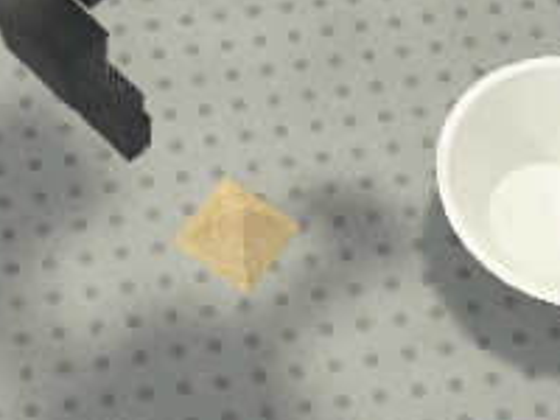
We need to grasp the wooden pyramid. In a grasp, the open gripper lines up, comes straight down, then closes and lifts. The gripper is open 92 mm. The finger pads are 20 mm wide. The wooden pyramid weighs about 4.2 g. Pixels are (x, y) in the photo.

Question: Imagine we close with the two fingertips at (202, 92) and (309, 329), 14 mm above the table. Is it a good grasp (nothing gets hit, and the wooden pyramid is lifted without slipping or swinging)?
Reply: No
